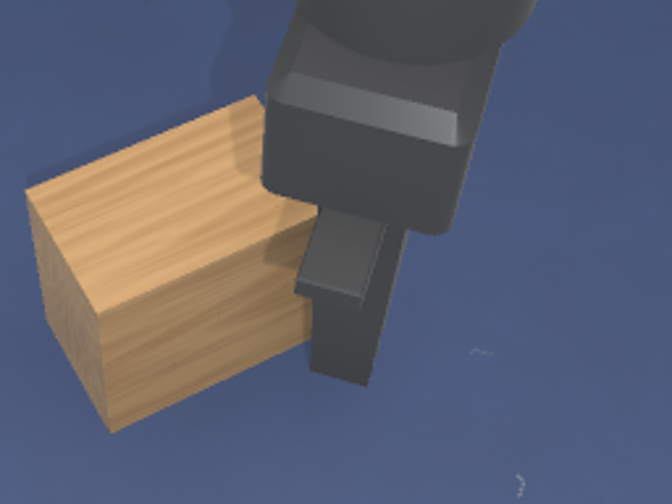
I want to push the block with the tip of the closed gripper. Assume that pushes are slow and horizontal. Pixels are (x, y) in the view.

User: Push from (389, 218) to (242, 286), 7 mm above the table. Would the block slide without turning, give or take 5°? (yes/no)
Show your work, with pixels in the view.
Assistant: In the view, it goes mostly left.
The center of mass is at (181, 267). Projected to the push's height, it's at (181, 313).
The push's line passes through the center of mass.
Pushing left, through the center of mass, slides it with almost no turn.
Answer: yes
